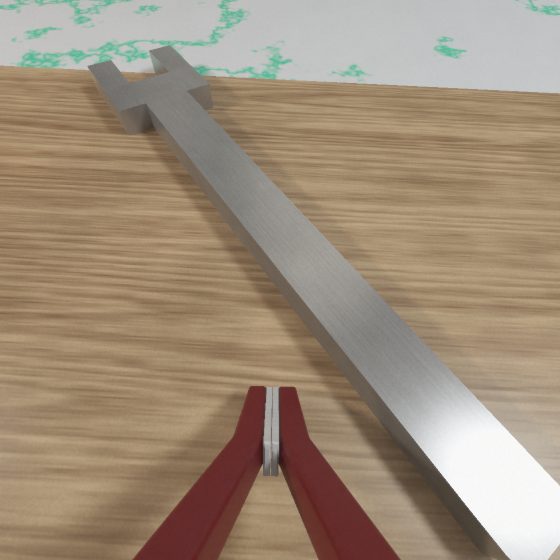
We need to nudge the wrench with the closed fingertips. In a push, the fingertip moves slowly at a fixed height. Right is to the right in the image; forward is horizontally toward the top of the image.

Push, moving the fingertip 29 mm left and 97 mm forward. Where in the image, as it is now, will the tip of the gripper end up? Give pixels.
(215, 191)

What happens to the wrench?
It slides along with almost no turn.
